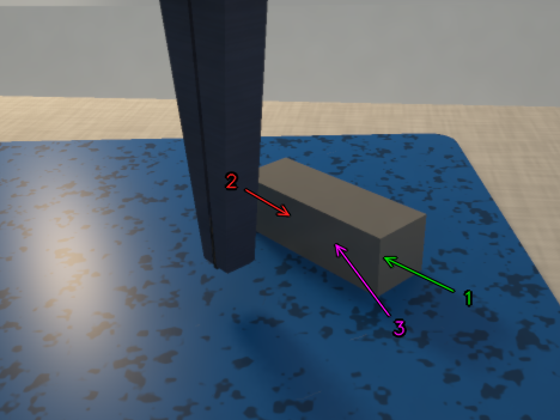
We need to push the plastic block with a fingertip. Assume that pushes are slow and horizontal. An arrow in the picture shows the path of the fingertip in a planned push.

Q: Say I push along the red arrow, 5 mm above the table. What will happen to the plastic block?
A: It slides along with almost no turn.
